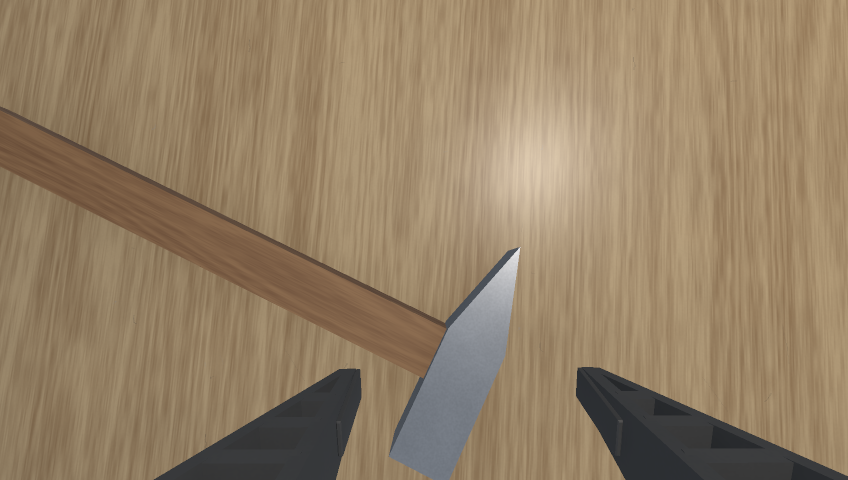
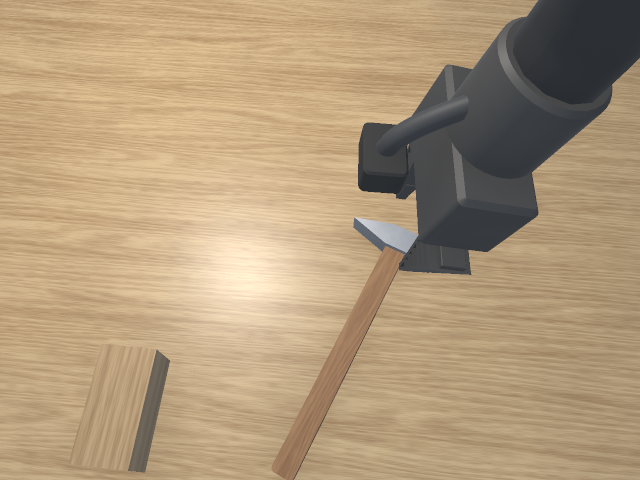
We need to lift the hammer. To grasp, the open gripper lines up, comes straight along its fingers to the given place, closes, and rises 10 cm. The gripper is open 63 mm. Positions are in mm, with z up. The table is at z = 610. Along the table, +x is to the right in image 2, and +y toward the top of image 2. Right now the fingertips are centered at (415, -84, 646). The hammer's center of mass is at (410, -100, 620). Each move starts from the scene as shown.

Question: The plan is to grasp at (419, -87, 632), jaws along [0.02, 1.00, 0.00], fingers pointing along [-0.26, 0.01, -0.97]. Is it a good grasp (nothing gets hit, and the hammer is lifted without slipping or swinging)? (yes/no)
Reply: no

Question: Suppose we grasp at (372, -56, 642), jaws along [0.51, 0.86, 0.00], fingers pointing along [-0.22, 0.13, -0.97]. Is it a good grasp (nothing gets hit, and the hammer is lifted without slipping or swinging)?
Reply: No

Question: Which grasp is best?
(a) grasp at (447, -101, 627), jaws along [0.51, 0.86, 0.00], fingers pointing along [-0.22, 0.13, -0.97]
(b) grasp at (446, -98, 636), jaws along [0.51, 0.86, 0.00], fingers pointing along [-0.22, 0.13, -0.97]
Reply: (a)

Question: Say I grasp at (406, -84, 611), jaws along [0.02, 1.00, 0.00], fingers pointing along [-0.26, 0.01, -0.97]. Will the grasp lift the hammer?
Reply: No.

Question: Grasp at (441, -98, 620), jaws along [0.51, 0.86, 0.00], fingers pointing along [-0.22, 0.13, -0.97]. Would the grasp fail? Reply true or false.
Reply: false

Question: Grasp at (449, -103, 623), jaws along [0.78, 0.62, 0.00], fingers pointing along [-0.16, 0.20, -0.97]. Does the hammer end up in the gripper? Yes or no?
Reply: No
